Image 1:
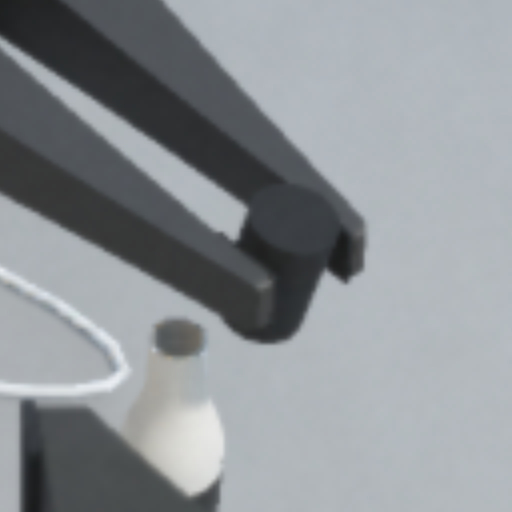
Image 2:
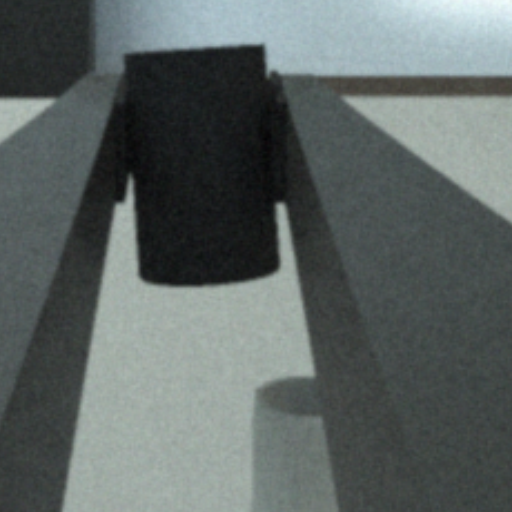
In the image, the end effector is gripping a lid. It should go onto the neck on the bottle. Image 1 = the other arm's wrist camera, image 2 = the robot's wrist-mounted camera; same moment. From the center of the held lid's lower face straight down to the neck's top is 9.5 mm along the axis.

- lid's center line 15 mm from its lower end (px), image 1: x=280, y=254
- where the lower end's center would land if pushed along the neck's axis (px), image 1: x=255, y=347
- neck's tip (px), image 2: x=306, y=396
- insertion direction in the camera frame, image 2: [-0.01, 0.99, 0.14]
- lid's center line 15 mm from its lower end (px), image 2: x=200, y=134
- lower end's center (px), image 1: x=259, y=310
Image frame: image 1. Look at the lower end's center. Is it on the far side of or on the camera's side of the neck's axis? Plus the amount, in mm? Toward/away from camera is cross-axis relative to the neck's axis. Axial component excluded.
0.5 mm to the camera's side
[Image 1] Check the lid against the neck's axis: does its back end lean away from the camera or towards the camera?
towards
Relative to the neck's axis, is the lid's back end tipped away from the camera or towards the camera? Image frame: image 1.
towards
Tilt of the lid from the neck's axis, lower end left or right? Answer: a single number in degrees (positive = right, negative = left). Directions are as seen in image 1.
-9
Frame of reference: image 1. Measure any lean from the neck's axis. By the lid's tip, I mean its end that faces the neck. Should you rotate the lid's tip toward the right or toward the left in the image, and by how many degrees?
Toward the right, 9°
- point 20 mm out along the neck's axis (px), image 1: x=183, y=258
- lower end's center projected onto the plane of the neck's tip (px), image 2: x=209, y=357
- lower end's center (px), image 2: x=209, y=273
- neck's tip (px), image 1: x=178, y=338
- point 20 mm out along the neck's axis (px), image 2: x=310, y=203
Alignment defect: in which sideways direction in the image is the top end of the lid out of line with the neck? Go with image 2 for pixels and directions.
Left
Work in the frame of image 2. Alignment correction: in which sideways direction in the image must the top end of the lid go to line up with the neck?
Right
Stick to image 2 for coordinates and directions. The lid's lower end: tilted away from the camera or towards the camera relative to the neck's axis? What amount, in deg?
9 deg towards
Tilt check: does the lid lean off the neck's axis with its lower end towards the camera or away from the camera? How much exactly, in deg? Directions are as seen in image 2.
9 deg towards
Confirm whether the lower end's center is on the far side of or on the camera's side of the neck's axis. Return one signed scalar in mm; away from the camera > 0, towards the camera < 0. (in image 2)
9.2
